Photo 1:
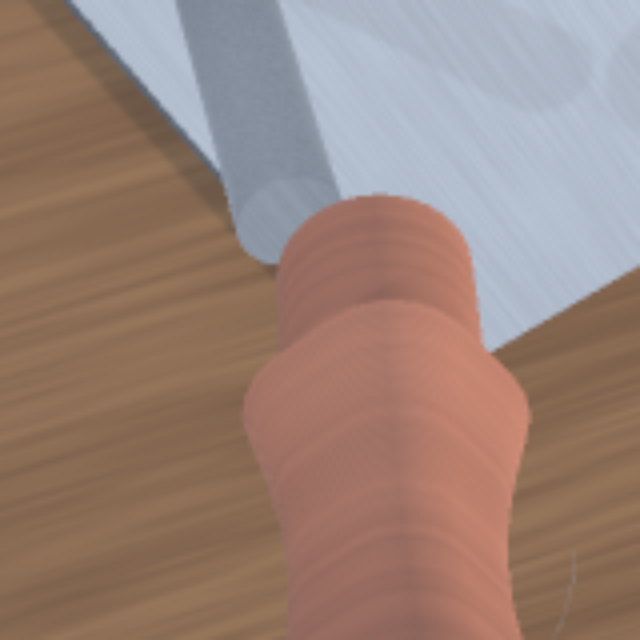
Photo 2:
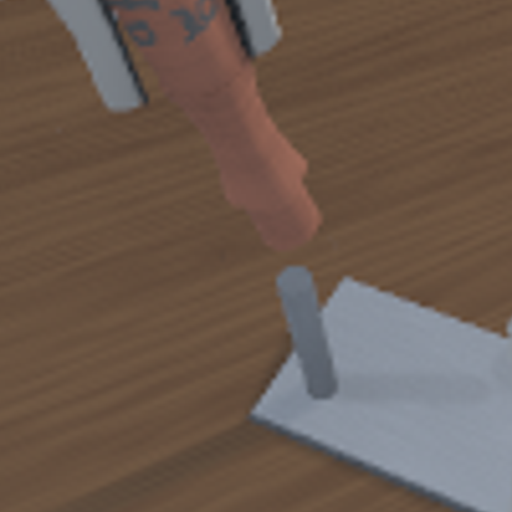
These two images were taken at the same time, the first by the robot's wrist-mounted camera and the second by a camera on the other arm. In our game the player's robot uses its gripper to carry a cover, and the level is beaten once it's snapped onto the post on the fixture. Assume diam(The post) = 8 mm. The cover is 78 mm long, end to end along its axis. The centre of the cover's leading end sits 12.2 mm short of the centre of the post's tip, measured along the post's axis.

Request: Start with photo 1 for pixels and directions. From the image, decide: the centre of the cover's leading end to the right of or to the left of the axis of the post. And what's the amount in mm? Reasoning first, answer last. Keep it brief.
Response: Leading end at (373, 274), post at (290, 221)
Gap along the axis ≈ 12.2 mm
Pushed straight on, it lands at (340, 170)
Its miss has a component of 62.4 px right
Scale that way ≈ 13.96 px/mm
Offset = 62.4 / 13.96 = 4.5 mm
Final answer: right, 4.5 mm

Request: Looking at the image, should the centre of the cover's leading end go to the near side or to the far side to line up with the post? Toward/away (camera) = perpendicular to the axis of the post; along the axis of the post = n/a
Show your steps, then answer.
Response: Photo 1: leading end at (373, 274), post at (290, 221)
Photo 2: leading end at (291, 226), post at (294, 279)
Let g be the gap along the axis, d the offset away from photo 1's camera, and s the offset to the right in photo 1
s ≈ 4.5 mm
In photo 1 it looks 5.2 mm out along the axis: 0.63 g + 0.78 d - 0.01 s = 5.2
In photo 2 it looks 11.5 mm out along the axis: 0.63 g - 0.68 d + 0.37 s = 11.5
Solving: g = 12.2 mm, d = -3.1 mm
Final answer: far side

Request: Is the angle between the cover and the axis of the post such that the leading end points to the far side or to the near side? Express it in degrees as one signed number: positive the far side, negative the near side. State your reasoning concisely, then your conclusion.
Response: Leading end at (373, 274)
30 mm back along its center line: (396, 555)
If it were straight, that would be at (472, 579)
The difference has a component of 39.0 px to the near side
At about 11.22 px/mm, that's 39.0 / 11.22 = 3.5 mm
Its tail end leans asin(3.5 / 30) = 7° that way, so its leading end points to the far side
Final answer: 7

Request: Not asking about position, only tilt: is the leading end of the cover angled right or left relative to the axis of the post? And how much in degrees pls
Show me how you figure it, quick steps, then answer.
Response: Leading end at (373, 274)
30 mm back along its center line: (396, 555)
If it were straight, that would be at (472, 579)
The difference has a component of 65.4 px left
At about 16.71 px/mm, that's 65.4 / 16.71 = 3.9 mm
Its tail end leans asin(3.9 / 30) = 7° that way, so its leading end points right
Final answer: right, 7 degrees
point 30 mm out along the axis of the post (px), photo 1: (372, 499)
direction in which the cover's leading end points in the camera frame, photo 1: [0.08, -0.66, 0.75]
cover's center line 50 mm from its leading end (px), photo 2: (202, 64)
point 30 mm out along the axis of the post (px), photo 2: (270, 191)
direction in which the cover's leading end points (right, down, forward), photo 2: [0.23, 0.63, 0.74]
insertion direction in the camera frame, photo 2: [0.06, 0.65, 0.75]
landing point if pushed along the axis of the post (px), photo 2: (300, 260)

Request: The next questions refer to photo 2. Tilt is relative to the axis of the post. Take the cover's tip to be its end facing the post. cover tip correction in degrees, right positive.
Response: -10

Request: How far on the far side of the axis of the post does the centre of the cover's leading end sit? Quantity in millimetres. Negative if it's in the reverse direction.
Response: 4.9

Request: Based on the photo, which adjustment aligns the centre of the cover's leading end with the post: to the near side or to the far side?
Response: near side
